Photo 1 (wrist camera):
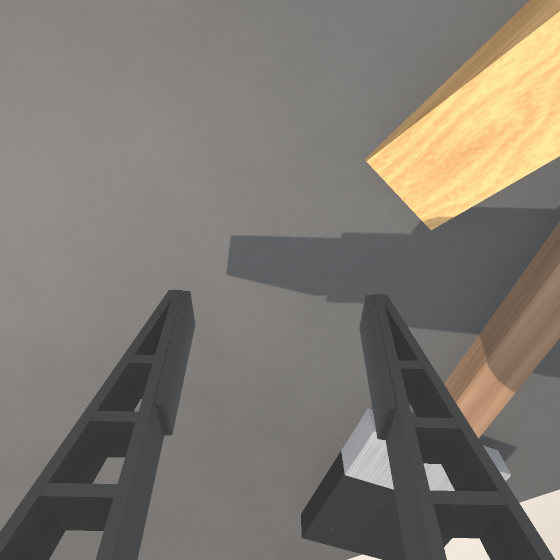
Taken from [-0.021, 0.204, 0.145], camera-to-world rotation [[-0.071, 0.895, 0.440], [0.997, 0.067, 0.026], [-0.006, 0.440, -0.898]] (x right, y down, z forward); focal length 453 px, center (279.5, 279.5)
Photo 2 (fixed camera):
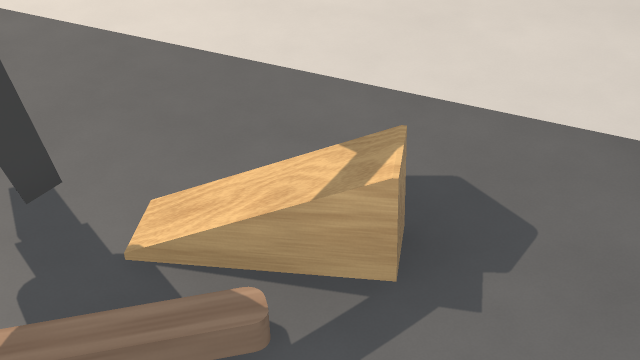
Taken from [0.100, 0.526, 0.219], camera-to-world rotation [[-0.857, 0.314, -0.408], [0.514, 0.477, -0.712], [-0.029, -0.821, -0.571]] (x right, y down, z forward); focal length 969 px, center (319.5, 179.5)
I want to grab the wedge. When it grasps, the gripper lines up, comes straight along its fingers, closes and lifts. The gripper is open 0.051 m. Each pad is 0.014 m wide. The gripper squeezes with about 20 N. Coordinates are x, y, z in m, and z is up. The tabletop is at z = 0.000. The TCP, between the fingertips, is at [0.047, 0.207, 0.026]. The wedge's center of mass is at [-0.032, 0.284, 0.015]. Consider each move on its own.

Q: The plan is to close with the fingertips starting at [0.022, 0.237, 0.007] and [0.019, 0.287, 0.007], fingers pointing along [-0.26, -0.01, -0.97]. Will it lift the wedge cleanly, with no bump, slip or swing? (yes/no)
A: no

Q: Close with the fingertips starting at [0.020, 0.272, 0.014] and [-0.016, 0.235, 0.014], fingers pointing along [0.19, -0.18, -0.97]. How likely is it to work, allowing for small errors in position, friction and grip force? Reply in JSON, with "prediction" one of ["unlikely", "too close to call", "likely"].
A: {"prediction": "too close to call"}

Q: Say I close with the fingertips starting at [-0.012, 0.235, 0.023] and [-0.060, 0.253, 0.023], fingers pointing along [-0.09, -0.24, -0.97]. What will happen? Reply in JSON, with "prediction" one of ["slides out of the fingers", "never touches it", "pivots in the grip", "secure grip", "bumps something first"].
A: {"prediction": "never touches it"}

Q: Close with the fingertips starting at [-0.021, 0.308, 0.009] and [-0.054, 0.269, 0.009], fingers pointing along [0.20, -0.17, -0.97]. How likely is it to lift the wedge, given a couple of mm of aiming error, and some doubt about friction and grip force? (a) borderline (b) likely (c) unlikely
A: b

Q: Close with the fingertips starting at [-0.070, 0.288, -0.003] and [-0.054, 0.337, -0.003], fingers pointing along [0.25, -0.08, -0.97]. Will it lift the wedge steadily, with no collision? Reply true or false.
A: false

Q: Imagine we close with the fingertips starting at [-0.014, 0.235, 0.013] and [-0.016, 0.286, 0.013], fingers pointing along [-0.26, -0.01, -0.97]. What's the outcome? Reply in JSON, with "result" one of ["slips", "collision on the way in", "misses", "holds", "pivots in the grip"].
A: {"result": "collision on the way in"}

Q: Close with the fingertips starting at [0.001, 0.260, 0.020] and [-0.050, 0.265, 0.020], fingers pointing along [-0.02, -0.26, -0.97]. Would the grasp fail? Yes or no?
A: Yes

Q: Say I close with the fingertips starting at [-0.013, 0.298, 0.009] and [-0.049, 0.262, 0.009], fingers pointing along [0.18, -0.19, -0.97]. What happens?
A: It's held firmly, and lifts cleanly.

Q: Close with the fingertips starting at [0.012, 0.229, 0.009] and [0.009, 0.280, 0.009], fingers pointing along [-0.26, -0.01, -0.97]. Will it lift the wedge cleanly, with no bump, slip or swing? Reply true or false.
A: false

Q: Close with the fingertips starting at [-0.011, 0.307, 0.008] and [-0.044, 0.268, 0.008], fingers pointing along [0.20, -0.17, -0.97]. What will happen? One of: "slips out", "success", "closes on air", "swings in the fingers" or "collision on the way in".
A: success

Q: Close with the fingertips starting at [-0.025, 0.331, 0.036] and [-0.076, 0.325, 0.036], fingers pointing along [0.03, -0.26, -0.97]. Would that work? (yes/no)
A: no

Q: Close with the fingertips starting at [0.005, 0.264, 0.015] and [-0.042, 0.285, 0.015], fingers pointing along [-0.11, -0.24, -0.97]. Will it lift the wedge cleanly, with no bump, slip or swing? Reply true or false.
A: false

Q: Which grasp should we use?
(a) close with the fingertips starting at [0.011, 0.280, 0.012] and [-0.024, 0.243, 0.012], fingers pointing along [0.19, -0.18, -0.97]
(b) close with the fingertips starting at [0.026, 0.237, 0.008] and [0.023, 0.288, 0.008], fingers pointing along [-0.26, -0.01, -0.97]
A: (a)
